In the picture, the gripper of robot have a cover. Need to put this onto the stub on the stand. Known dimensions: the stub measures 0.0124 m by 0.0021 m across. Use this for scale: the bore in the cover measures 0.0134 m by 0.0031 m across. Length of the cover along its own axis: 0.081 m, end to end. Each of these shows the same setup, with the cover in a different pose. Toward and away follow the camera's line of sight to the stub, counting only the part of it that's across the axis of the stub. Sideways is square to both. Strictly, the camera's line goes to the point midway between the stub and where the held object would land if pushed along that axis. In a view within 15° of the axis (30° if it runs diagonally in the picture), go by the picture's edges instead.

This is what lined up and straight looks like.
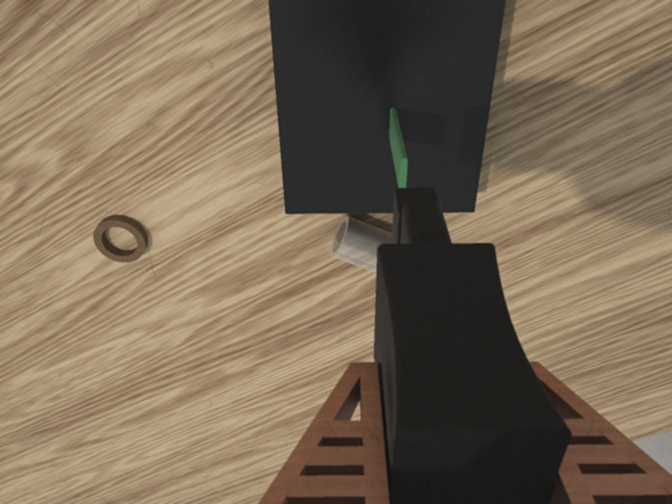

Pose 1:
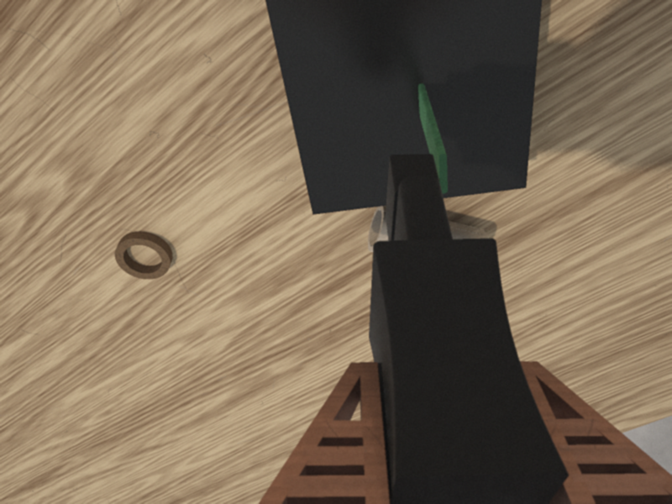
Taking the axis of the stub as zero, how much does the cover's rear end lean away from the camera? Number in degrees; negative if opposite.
6.5
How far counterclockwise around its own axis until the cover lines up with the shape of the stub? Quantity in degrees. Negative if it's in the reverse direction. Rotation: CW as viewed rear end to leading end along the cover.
7.7
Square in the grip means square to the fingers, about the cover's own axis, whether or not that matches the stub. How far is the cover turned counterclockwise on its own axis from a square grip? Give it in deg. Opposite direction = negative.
-0.1
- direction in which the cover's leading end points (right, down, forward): [-0.03, -0.72, 0.69]

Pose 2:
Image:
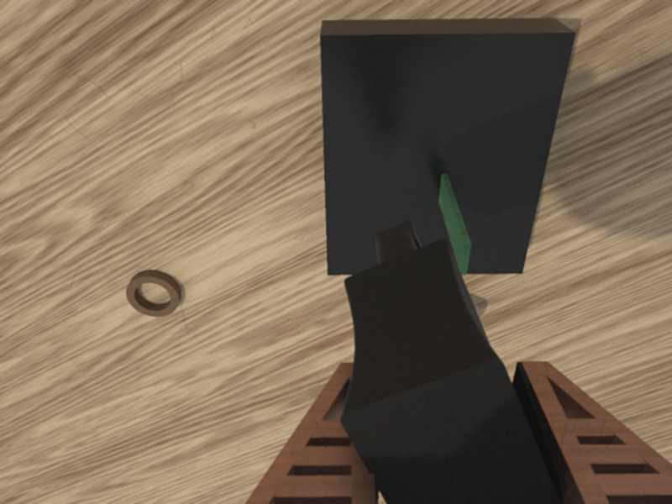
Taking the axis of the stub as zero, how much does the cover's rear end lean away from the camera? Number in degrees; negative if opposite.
-12.1
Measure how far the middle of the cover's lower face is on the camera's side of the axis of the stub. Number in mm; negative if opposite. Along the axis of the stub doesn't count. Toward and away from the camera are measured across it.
10.9
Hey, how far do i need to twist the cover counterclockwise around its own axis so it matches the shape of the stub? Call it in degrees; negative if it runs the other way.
-24.1
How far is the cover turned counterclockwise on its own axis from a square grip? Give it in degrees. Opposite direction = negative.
24.0
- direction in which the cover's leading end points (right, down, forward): [0.01, -0.38, 0.93]

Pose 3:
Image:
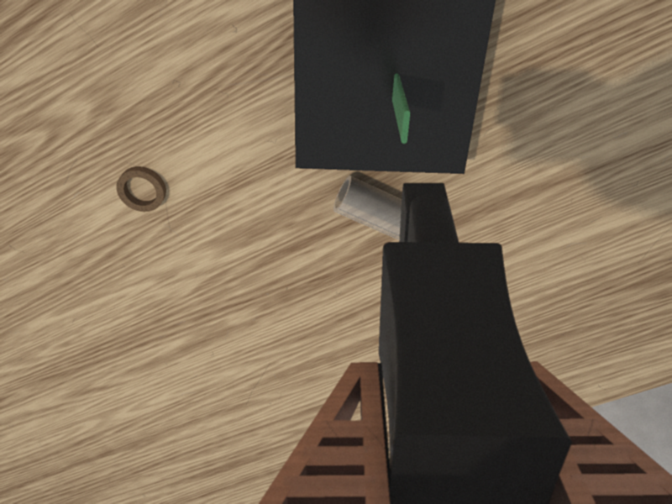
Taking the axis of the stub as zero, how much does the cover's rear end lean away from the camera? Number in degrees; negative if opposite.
1.2
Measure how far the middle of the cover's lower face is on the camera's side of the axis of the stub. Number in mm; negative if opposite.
-0.3
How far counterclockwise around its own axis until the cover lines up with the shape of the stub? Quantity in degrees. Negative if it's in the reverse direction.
-2.6
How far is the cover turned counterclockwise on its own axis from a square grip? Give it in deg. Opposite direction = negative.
0.0
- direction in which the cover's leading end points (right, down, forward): [0.03, -0.59, 0.81]

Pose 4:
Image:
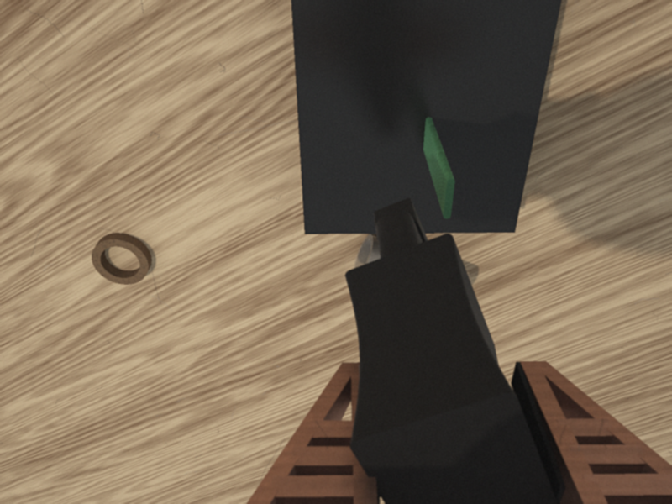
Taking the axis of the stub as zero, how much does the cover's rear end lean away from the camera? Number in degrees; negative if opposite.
-4.4
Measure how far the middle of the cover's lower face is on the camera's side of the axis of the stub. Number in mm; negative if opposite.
-6.3
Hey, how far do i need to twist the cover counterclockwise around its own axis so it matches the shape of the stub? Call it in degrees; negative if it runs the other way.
-23.1
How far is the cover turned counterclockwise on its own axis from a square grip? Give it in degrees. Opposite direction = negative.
23.2
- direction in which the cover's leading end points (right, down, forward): [-0.01, -0.50, 0.87]

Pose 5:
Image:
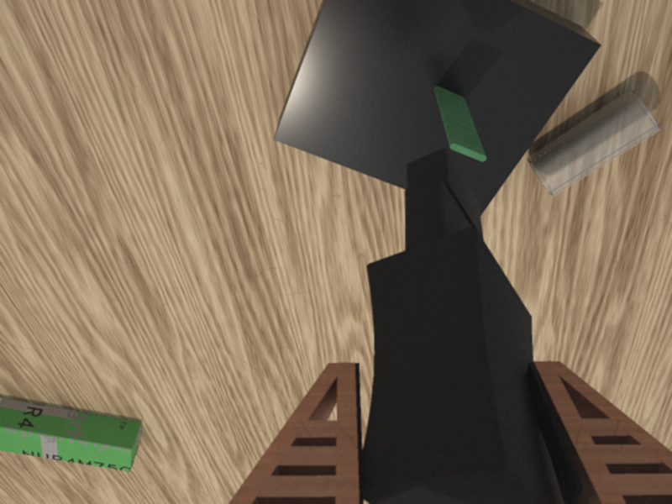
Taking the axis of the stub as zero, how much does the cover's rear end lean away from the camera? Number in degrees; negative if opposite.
7.3
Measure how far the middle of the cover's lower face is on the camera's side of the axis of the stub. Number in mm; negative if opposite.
10.5
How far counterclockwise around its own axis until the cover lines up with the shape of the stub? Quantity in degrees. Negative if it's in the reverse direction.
35.1
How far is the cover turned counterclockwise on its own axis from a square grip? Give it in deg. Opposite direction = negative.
32.2
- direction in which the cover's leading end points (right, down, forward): [0.07, -0.74, 0.67]

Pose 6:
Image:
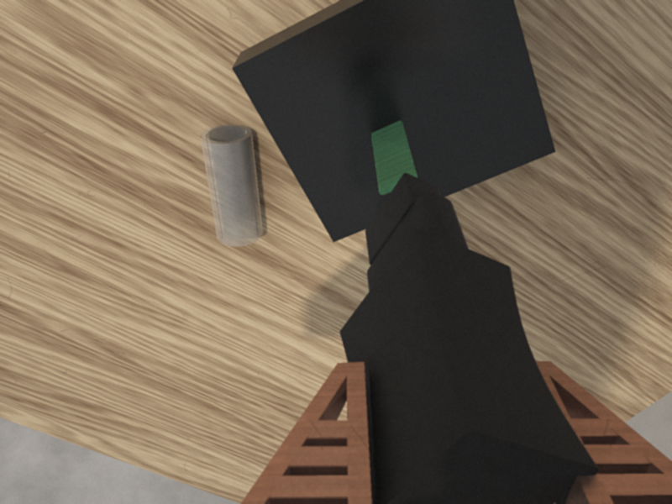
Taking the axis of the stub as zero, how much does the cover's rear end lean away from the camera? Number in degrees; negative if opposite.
4.6
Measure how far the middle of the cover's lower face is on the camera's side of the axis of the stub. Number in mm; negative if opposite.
3.1
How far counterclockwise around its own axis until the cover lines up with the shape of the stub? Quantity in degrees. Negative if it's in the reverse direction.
-36.7
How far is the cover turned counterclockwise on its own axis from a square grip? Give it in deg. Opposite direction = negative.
-28.4
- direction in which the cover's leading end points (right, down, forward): [-0.04, -0.62, 0.78]

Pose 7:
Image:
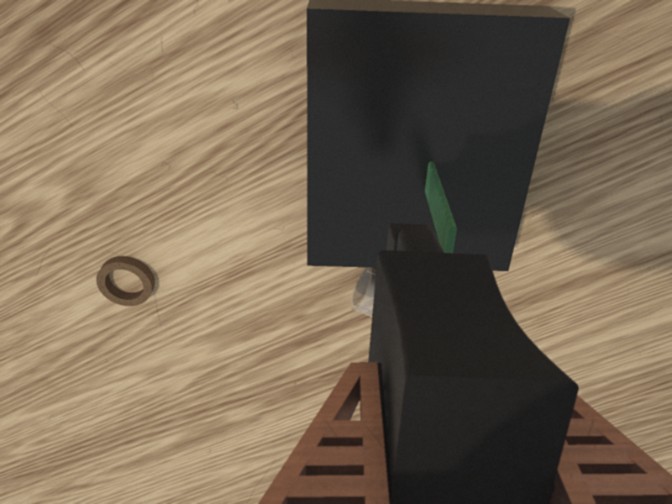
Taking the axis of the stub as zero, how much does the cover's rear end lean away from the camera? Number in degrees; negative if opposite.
-10.1
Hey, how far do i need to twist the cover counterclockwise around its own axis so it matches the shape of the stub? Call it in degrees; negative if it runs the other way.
1.4
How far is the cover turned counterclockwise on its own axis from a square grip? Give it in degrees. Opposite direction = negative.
-3.8
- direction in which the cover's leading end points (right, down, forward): [-0.02, -0.38, 0.93]
